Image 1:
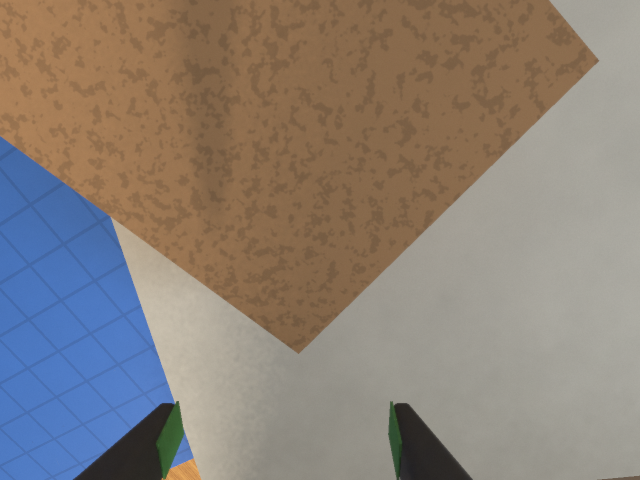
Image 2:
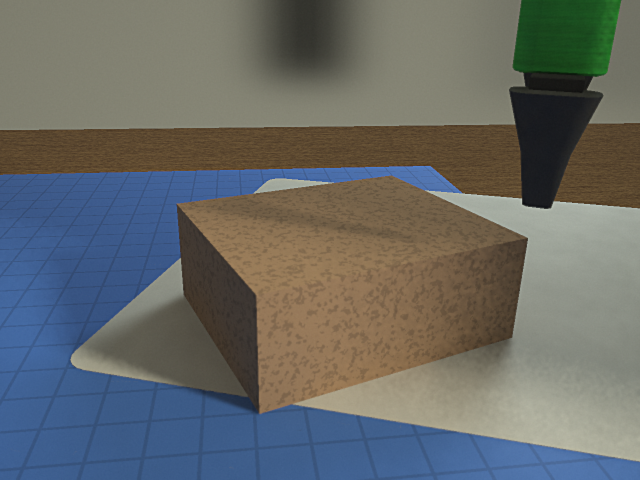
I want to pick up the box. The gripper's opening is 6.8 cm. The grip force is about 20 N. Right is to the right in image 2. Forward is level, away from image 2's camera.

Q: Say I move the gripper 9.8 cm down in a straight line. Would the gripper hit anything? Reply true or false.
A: true
